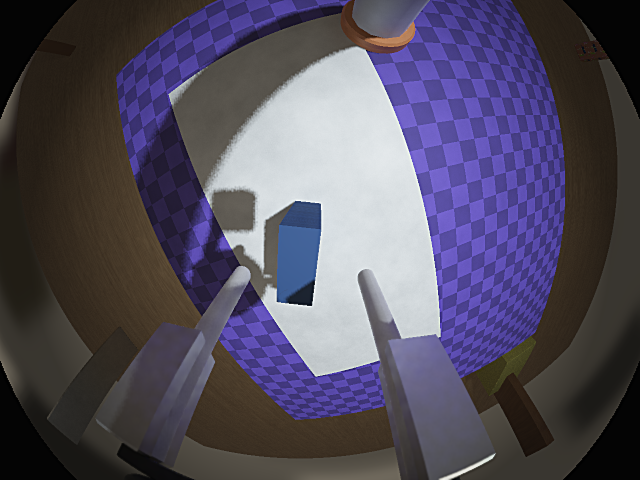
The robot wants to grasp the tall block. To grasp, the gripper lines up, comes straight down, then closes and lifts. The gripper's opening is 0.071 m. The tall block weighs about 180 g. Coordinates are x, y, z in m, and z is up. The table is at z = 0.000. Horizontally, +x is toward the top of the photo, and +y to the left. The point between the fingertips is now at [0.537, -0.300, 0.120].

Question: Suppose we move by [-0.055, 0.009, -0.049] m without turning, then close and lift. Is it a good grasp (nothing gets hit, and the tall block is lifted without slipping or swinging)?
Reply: No
